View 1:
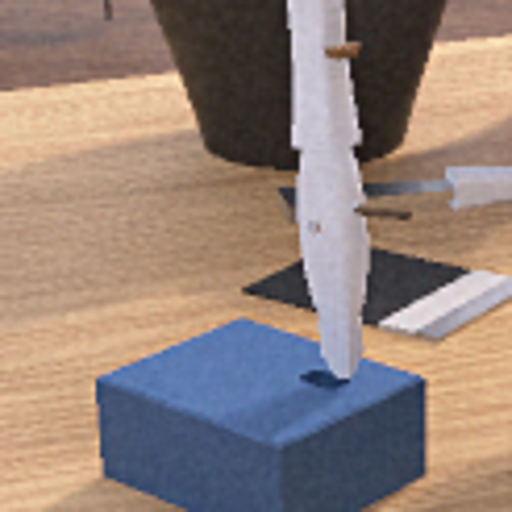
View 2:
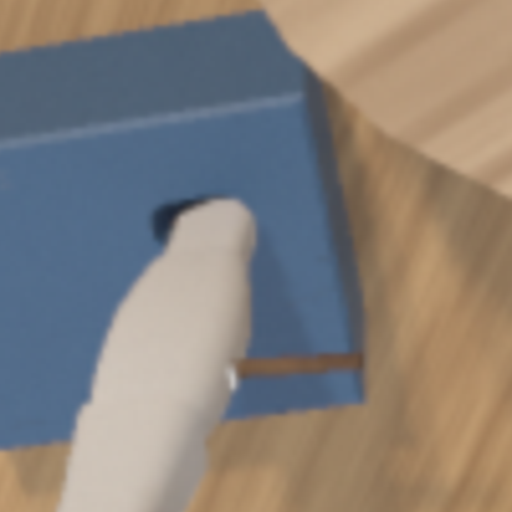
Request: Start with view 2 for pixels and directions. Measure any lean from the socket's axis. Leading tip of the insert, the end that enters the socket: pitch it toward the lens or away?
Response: Toward the lens

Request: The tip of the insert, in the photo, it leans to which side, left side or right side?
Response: right

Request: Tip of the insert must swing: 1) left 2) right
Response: 1

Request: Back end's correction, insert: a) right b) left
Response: a

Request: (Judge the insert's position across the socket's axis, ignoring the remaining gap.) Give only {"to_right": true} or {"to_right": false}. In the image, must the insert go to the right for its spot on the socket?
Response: {"to_right": false}

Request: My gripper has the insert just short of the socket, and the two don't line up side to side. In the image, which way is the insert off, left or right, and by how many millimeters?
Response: Right, 1.8 mm

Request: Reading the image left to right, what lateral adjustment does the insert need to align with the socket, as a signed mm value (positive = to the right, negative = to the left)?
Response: -1.8 mm

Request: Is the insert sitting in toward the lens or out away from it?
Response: in
